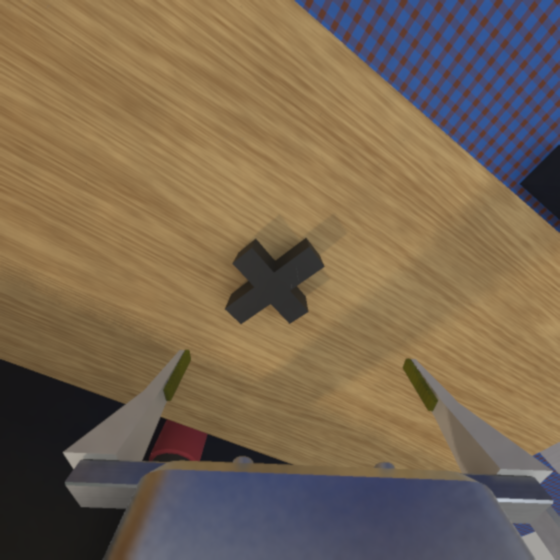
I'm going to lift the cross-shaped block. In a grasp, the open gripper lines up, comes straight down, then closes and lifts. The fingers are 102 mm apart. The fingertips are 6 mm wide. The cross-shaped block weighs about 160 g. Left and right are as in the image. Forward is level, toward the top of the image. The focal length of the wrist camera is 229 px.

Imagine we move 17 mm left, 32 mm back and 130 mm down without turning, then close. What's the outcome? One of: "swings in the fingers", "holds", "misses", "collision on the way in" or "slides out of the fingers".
misses

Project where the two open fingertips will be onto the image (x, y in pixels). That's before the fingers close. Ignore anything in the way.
(225, 288) and (321, 291)

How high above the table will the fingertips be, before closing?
37 mm

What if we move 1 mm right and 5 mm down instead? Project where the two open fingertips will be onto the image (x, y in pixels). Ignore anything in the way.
(196, 347) and (401, 355)

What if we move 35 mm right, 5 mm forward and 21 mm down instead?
(265, 319) and (450, 326)

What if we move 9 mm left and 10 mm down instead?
(180, 340) and (376, 347)

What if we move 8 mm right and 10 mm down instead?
(212, 340) and (409, 348)
